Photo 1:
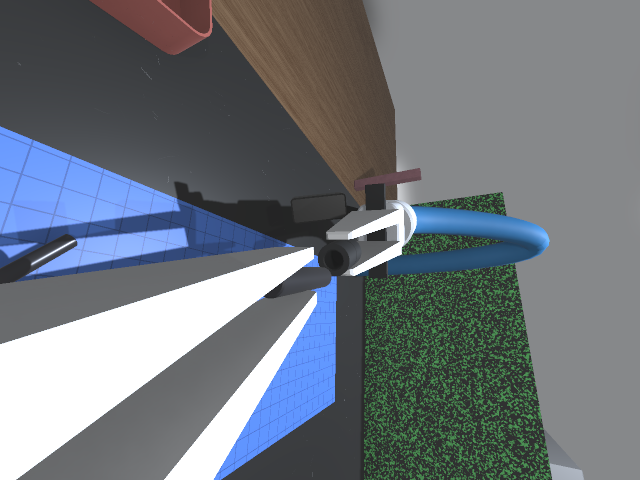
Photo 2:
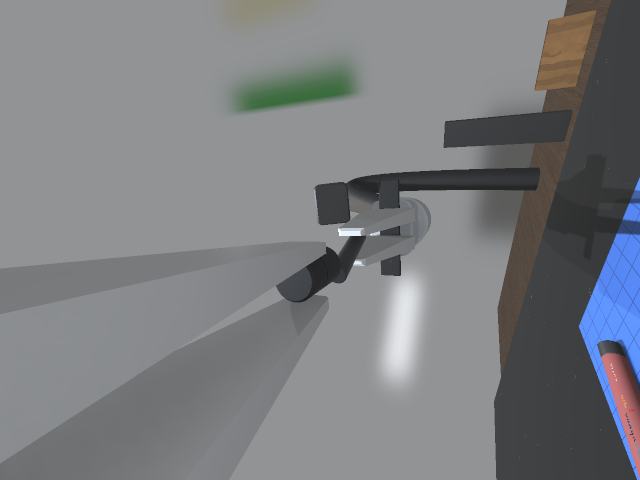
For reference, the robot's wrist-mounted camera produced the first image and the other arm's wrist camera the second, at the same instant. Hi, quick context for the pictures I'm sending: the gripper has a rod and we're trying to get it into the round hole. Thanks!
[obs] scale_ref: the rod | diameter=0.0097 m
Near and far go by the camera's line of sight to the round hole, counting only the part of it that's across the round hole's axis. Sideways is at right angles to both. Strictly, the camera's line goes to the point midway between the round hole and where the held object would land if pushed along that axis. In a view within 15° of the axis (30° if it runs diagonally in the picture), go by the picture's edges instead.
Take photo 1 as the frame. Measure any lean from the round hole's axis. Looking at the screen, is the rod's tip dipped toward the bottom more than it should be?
Yes

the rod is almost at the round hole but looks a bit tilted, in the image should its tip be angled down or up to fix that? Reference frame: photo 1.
its tip should be angled up.

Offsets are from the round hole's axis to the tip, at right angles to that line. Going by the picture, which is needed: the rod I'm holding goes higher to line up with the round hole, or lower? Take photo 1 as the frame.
higher

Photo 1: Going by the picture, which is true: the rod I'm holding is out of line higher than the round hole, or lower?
lower

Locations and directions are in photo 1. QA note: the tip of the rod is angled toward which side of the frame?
Left

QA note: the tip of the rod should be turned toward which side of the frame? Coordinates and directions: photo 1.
Right

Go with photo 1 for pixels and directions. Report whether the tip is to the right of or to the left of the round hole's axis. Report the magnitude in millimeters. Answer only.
3 mm left

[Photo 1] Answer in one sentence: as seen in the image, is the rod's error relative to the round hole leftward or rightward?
Its error is leftward.

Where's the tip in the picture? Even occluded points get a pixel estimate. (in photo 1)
[322, 277]

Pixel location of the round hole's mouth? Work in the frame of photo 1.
[333, 260]

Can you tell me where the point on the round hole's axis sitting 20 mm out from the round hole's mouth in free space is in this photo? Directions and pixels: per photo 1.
[318, 269]

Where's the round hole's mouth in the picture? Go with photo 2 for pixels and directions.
[322, 264]

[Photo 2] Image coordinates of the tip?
[336, 275]

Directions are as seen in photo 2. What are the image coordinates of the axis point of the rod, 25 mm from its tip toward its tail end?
[348, 254]

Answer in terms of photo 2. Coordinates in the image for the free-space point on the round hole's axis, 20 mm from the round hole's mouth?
[338, 256]

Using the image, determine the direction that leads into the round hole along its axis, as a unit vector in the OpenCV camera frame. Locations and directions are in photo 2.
[-0.41, 0.12, -0.91]

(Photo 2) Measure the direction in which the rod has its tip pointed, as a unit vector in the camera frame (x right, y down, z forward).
[-0.31, 0.35, -0.88]

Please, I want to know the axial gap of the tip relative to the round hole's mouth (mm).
9

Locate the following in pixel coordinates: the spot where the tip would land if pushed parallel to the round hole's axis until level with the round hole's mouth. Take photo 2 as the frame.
[329, 279]

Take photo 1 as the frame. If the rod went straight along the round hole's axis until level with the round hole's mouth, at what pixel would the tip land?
[328, 272]
